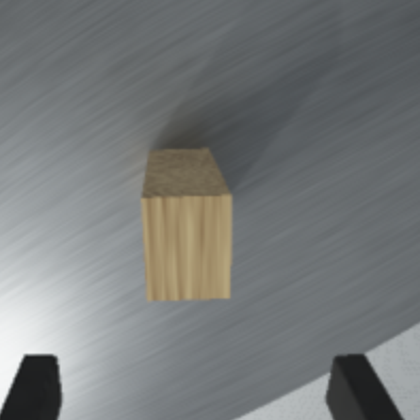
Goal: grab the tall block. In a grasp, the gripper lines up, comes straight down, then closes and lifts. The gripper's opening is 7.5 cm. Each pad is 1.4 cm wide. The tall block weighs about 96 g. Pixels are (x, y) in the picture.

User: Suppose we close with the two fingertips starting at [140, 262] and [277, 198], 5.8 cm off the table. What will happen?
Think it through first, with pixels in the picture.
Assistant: Way in: clear.
The fingers overlap it by 4.7 cm from their tips.
Width at the pads: 3.8 cm
Once gripped, the pads press on it about 5° from head-on.
Weight: about 96 g
Center of mass: [183, 211], 1.5 cm horizontally from the middle of where it's gripped
The pads can hold that.
Answer: It's held firmly, and lifts cleanly.
